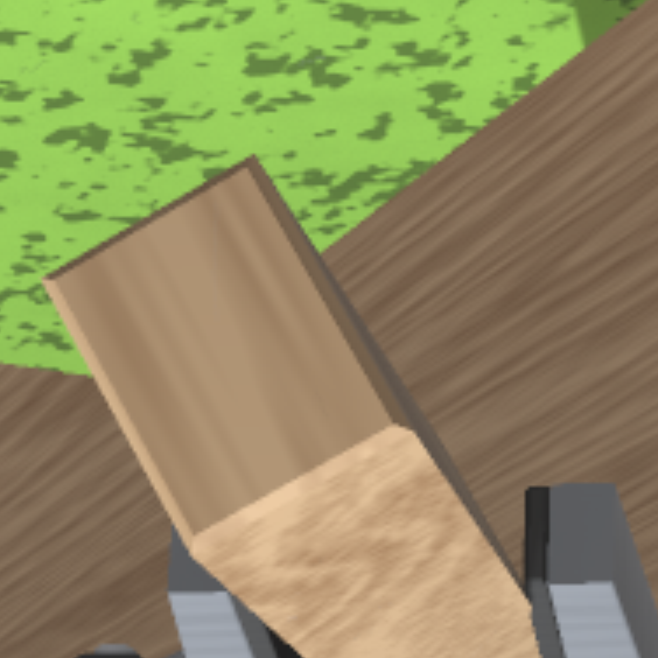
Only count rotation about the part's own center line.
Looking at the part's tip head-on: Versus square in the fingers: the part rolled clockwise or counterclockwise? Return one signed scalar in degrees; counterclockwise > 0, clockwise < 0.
28
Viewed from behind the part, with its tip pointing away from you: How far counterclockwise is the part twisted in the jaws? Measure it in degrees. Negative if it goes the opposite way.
-28
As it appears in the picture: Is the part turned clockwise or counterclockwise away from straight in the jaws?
Counterclockwise
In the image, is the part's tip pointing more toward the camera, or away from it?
Toward
